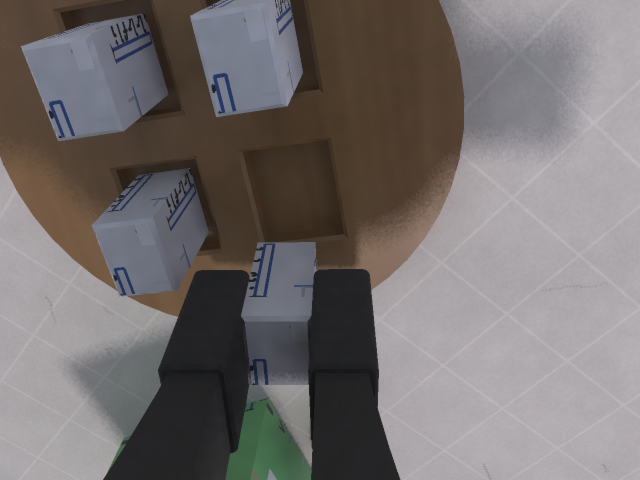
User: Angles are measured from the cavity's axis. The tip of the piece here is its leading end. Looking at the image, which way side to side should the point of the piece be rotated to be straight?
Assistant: Right

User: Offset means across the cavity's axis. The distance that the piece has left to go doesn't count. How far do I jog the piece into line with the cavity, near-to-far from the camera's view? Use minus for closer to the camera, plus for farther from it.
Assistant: -13 mm

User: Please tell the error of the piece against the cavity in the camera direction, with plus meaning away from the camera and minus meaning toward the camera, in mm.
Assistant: +13 mm

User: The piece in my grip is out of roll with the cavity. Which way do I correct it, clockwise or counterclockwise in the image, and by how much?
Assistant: Counterclockwise, by 9°.

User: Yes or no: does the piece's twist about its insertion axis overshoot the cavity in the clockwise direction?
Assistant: Yes

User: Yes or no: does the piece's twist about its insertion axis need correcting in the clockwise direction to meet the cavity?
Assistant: No
